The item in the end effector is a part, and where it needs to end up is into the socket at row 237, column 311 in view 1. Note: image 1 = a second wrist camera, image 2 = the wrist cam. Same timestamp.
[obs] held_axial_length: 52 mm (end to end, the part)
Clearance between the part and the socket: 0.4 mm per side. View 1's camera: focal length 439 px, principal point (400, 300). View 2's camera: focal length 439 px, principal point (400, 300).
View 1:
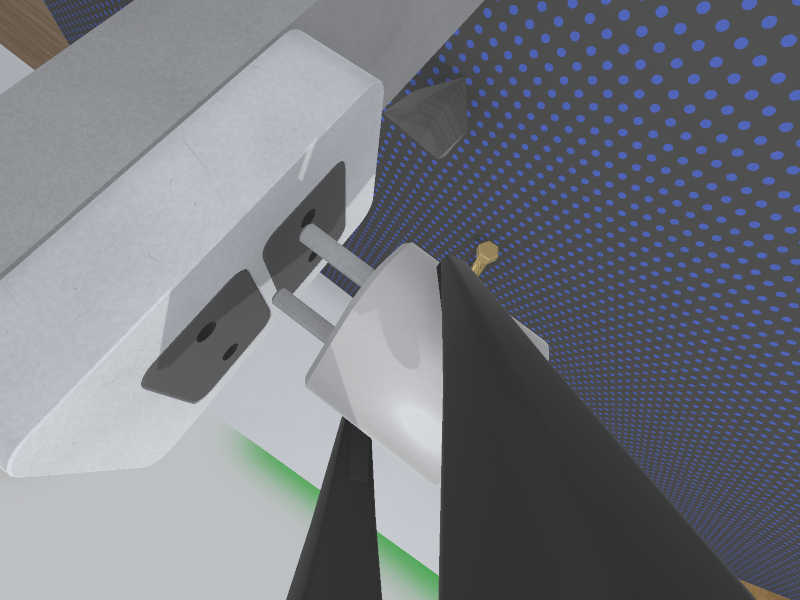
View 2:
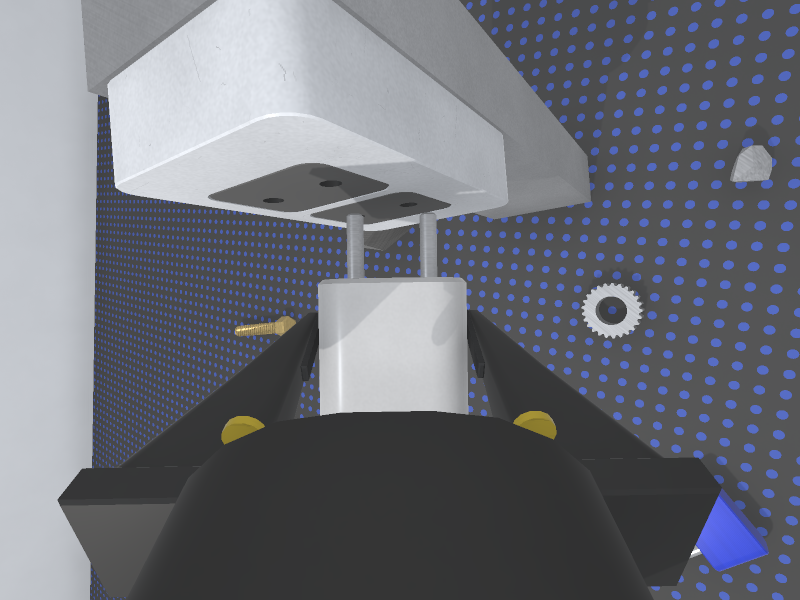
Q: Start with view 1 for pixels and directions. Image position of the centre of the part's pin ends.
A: (289, 264)
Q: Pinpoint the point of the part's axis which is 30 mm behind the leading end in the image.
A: (403, 351)
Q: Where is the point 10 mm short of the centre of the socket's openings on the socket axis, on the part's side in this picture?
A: (344, 260)
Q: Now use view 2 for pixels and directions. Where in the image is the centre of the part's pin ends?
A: (391, 214)
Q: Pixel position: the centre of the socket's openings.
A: (381, 210)
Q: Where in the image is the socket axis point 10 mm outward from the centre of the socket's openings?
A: (384, 244)
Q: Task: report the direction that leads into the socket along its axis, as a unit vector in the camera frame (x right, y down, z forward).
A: [-0.08, -1.00, 0.01]
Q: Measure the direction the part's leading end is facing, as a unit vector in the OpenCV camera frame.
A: [-0.02, -1.00, 0.00]
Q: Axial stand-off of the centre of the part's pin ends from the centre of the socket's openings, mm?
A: 4 mm
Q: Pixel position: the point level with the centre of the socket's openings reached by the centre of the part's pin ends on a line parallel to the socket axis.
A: (390, 197)
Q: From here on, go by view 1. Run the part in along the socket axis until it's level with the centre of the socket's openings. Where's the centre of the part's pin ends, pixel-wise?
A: (273, 253)
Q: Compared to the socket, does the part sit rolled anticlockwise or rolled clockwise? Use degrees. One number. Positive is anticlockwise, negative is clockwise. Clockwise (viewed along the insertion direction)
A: -34
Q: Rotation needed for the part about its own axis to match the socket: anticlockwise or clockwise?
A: anticlockwise
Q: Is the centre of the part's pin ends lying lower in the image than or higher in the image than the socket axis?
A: lower
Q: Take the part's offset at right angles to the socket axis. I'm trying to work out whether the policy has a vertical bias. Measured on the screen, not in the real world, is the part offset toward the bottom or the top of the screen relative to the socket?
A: Bottom
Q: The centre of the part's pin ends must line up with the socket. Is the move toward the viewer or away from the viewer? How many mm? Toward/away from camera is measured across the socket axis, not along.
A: away, 14 mm
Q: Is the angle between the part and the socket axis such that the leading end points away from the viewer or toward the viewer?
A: toward
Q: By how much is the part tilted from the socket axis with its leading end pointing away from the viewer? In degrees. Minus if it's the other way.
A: -3
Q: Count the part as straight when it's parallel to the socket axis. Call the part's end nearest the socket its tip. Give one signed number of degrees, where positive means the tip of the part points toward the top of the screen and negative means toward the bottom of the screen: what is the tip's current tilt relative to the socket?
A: 2
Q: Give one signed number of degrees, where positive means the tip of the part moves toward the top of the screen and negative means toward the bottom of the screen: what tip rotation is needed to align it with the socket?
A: -2
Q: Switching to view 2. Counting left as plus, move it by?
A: 3 mm
